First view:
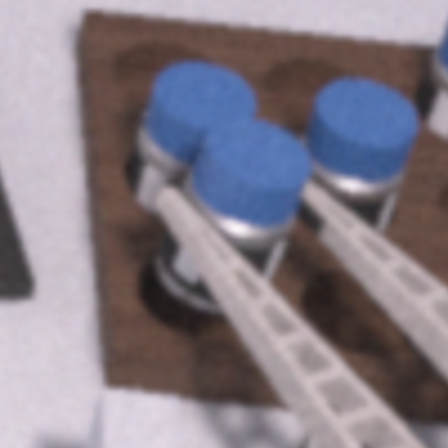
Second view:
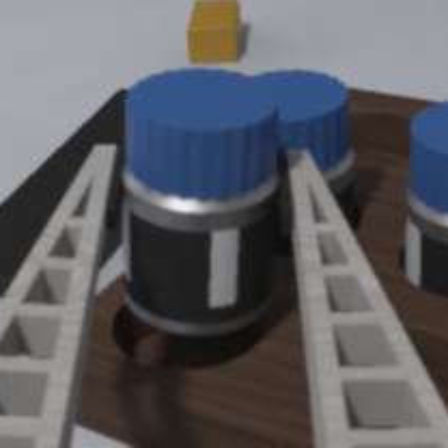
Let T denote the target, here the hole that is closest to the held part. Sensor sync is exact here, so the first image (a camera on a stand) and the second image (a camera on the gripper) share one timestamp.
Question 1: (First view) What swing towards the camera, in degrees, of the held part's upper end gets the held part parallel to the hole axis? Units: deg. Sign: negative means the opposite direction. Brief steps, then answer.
If it were straight, the held part would be seen about 47° from end-on
It's seen about 52° from end-on
Its upper end leans 52 - 47 = 5° away from the camera, so its bottom points towards the camera
Answer: 5
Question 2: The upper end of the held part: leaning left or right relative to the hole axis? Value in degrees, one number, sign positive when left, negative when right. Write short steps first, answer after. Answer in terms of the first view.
Bottom at (208, 279)
30 mm back along its center line: (246, 185)
If it were straight, that would be at (236, 188)
The difference has a component of 8.7 px right
At about 4.38 px/mm, that's 8.7 / 4.38 = 2.0 mm
Its upper end leans asin(2.0 / 30) = 4° that way, so its bottom points left
Answer: -4
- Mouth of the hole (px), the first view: (195, 295)
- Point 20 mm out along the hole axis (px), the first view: (213, 235)
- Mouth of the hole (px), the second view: (190, 321)
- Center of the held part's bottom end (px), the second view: (197, 299)
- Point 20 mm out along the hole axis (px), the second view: (180, 228)
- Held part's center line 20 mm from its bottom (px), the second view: (200, 203)
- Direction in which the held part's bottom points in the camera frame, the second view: [-0.02, 0.94, 0.34]
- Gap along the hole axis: 5.3 mm
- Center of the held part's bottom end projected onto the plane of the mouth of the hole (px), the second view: (199, 323)
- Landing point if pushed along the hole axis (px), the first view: (203, 295)
